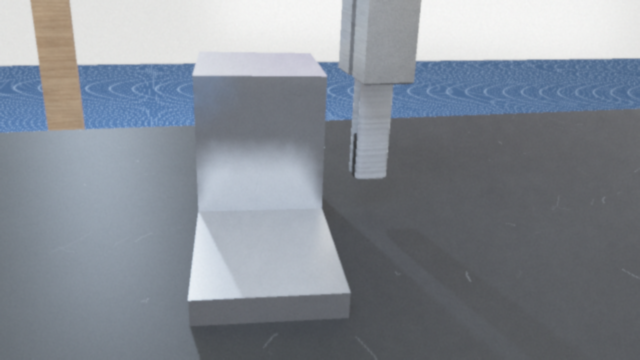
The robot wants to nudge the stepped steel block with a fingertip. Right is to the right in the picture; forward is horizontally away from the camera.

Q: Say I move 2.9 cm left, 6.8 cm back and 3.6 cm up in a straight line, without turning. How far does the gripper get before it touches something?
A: About 3.0 cm
